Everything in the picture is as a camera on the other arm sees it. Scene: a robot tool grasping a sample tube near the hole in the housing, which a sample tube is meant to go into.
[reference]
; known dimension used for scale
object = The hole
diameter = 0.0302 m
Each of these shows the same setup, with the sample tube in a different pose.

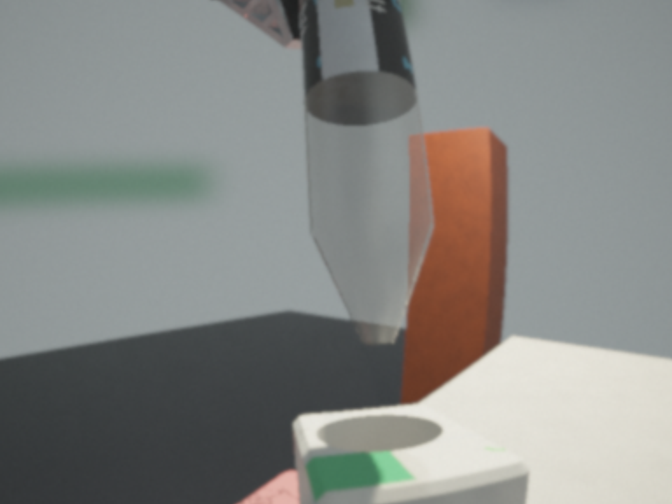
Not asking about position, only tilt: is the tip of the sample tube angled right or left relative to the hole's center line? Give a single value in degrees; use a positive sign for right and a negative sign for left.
0.2
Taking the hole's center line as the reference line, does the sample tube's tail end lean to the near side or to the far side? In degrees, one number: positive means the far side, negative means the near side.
0.0

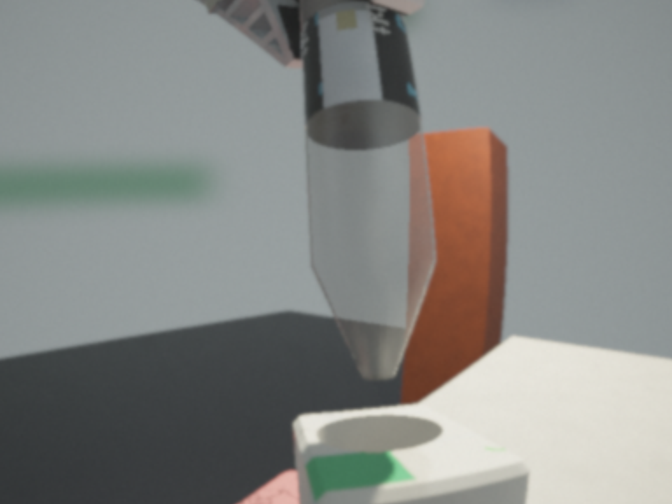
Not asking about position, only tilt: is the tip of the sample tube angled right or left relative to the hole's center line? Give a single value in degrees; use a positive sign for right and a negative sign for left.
0.0
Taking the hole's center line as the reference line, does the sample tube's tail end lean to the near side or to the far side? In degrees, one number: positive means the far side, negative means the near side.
0.0

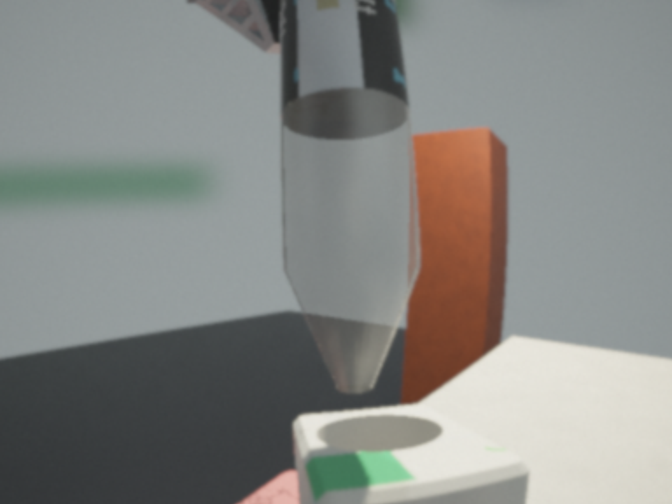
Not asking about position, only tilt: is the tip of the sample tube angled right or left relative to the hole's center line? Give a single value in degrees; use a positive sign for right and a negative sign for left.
-1.2
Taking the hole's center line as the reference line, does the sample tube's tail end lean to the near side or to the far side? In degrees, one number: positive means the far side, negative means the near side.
-3.2

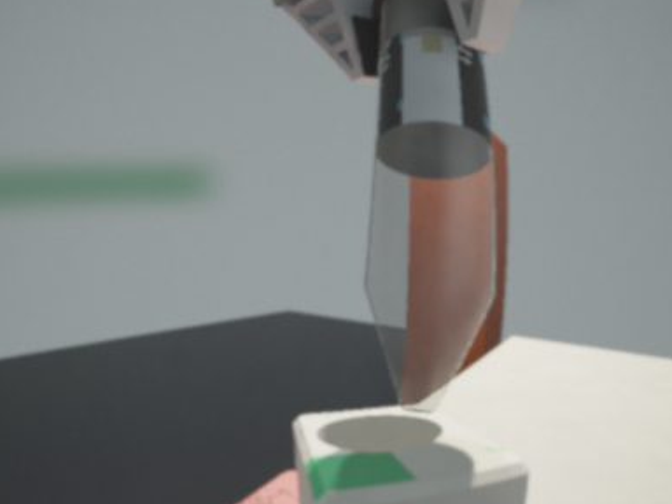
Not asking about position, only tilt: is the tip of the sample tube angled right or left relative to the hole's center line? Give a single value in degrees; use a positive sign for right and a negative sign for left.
-7.4
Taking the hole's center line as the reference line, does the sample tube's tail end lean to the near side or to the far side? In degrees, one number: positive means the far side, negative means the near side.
7.6

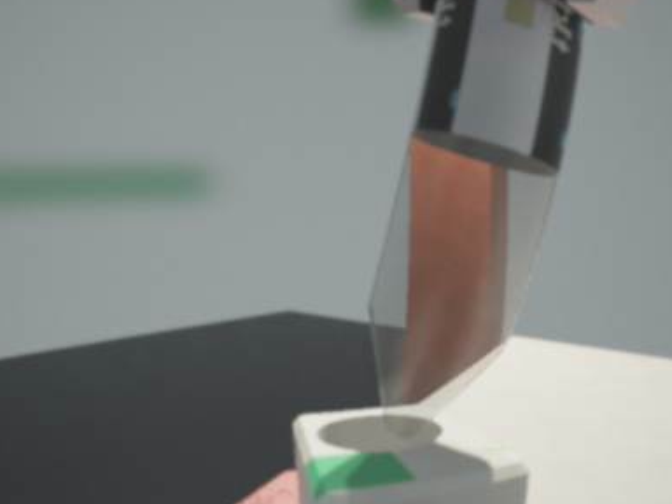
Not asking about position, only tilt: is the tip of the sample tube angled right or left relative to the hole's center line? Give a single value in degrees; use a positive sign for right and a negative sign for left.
-17.4
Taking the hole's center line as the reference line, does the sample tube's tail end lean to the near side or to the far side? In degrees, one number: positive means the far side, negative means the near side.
-17.9

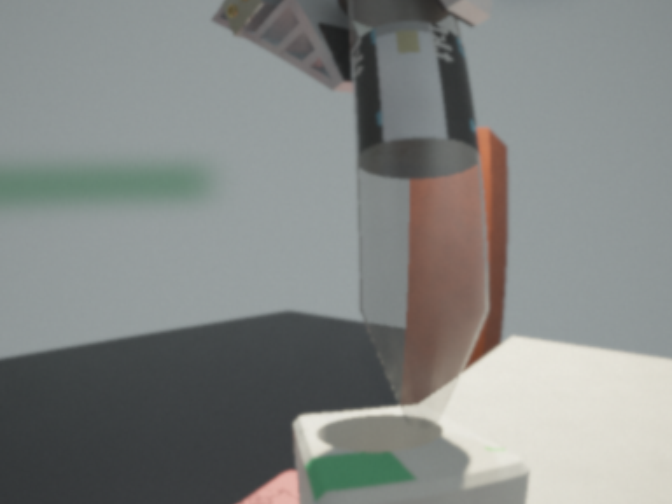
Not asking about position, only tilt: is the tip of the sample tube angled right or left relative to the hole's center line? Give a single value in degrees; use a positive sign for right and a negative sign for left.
-2.1
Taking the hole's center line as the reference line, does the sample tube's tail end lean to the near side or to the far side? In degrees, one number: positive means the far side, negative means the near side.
-1.3

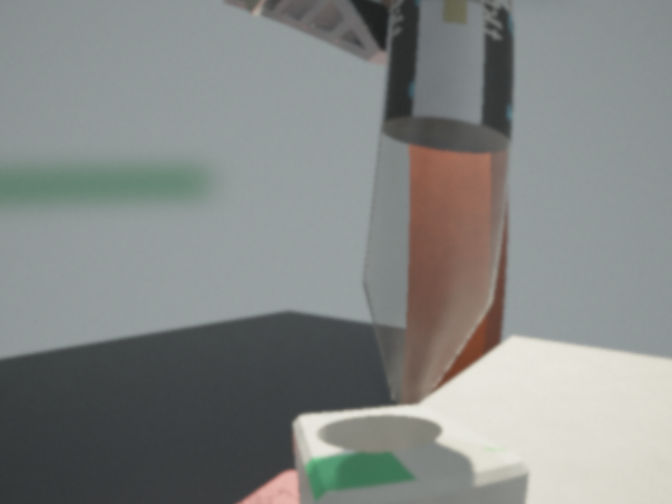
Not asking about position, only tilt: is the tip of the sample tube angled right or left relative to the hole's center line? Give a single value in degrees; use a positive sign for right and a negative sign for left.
-10.9
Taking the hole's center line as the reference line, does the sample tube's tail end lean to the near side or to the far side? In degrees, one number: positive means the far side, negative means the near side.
-10.8

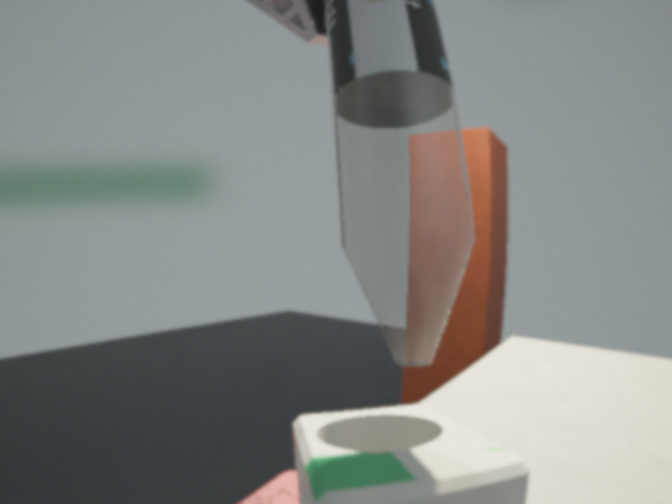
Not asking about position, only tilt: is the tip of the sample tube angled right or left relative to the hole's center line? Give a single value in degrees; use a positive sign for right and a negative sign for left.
0.0
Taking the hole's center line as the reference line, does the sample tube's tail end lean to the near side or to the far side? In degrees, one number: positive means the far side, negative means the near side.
-0.1
